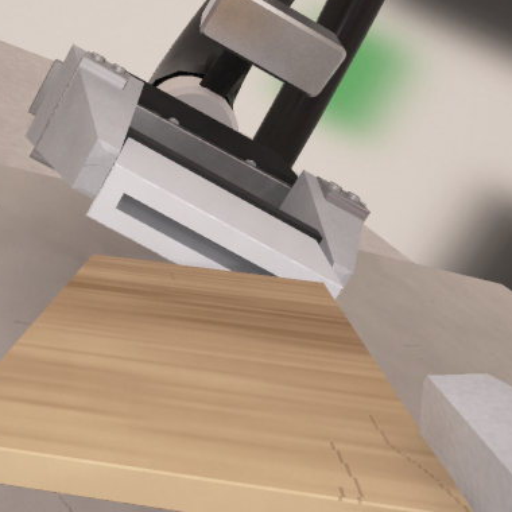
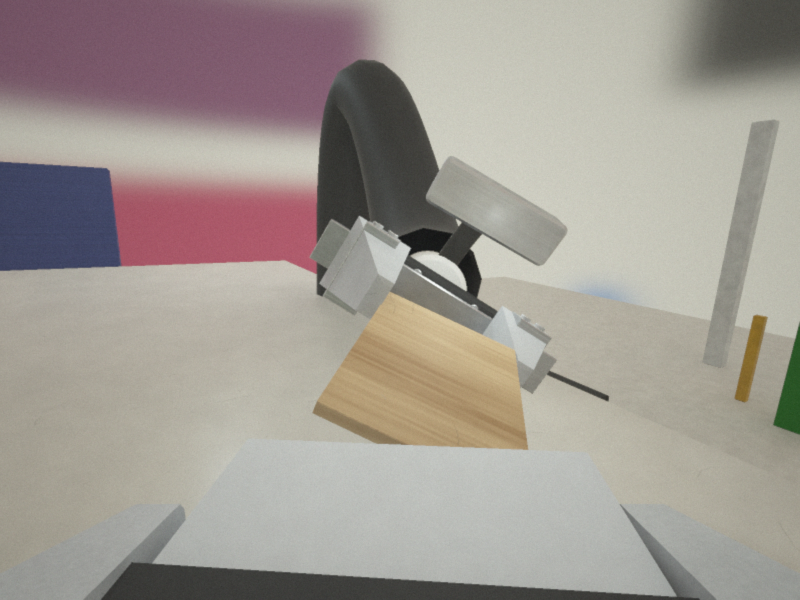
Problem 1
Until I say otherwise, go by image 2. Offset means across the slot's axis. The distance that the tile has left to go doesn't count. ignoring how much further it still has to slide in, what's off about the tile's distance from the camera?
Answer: it's too far

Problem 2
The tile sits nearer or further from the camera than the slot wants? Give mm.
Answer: Further, 2.4 mm.

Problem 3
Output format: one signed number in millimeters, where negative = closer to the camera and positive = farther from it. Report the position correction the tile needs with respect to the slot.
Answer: -2.4

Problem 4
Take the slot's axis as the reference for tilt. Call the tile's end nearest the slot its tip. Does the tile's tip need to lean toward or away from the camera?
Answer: It needs to lean toward the camera.

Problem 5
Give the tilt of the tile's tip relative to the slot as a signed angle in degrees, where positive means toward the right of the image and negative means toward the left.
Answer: -7°

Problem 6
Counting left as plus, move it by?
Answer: 1.7 mm

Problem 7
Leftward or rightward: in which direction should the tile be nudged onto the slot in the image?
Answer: Leftward
